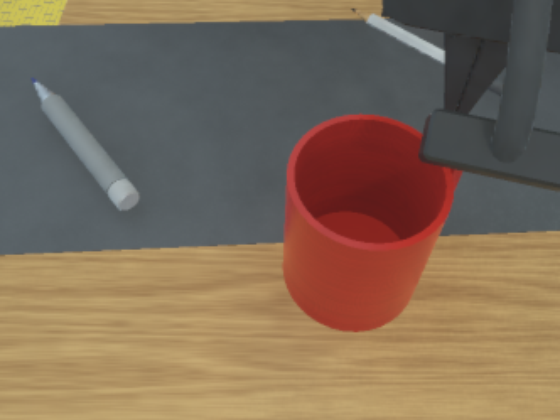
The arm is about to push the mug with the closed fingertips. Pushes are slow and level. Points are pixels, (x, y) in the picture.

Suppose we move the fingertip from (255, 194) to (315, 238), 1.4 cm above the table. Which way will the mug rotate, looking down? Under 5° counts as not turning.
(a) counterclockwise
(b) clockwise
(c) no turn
a
